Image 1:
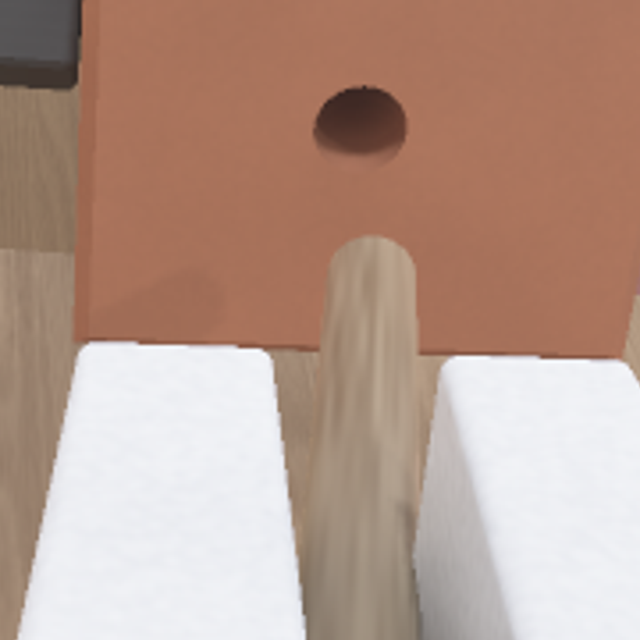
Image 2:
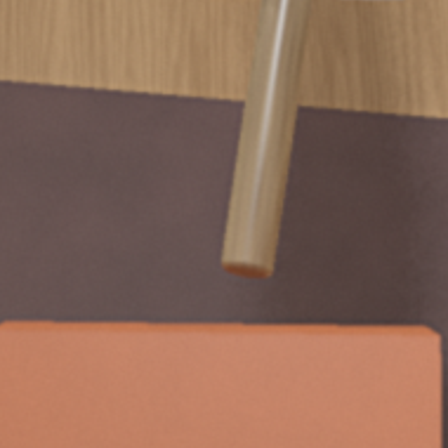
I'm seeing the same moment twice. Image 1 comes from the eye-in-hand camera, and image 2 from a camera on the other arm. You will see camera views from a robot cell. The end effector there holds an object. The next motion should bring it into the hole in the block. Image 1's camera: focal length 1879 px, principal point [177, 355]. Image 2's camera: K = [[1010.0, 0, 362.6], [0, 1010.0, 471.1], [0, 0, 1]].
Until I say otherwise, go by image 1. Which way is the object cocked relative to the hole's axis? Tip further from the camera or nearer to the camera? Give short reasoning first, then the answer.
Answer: If it were straight, the object would be seen about 29° from end-on
It's seen about 22° from end-on
Its back end leans 29 - 22 = 7° nearer to the camera, so its tip points further from the camera
Final answer: Further
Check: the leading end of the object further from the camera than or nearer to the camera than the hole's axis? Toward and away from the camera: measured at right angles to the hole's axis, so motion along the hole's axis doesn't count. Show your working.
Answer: Image 1: tip at [371, 275], hole at [360, 129]
Image 2: tip at [246, 272], hole at [241, 359]
Let g be the gap along the axis, d the offset away from image 1's camera, and s the offset to the right in image 1
s ≈ -1.7 mm
In image 1 it looks 9.8 mm out along the axis: 0.42 g + 0.91 d + 0.01 s = 9.8
In image 2 it looks 10.3 mm out along the axis: 0.97 g - 0.25 d + 0.06 s = 10.3
Solving: g = 12.1 mm, d = 5.2 mm
Final answer: Further
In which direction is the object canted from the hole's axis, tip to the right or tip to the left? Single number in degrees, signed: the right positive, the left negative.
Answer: 6
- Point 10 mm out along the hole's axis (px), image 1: [375, 189]
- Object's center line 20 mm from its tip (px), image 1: [365, 402]
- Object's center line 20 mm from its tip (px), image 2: [270, 109]
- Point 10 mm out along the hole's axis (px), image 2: [242, 273]
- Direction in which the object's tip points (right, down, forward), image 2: [-0.14, 0.99, -0.05]
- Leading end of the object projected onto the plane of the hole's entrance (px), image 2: [244, 371]
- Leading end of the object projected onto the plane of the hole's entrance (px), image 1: [353, 198]
